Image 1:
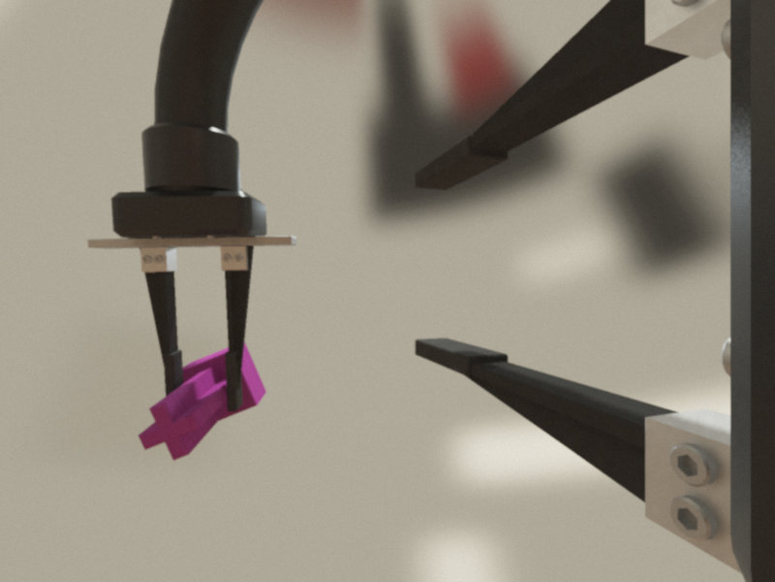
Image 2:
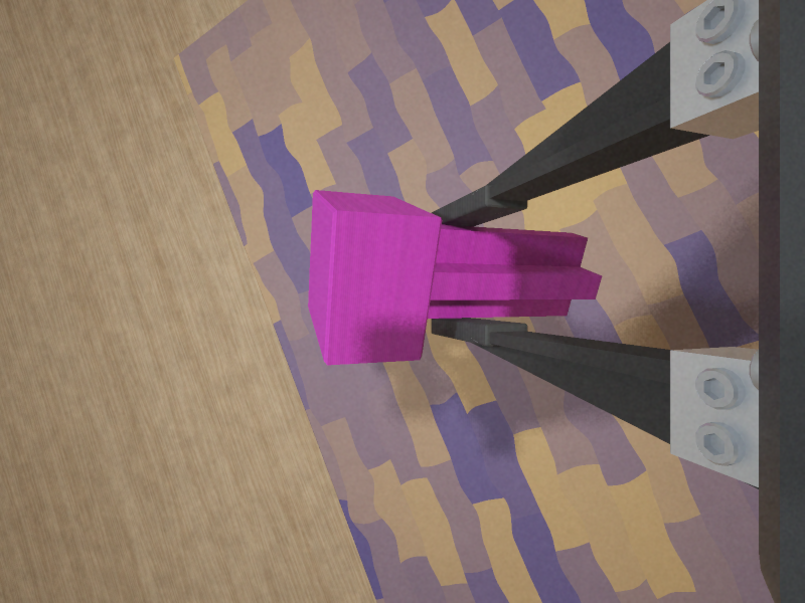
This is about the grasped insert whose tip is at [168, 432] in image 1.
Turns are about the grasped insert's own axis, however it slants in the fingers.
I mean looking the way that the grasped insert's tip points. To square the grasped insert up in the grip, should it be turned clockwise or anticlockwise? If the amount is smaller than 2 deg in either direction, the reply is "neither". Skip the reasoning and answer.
anticlockwise

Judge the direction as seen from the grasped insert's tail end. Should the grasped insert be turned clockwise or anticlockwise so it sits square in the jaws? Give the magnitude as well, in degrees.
anticlockwise, 20 deg
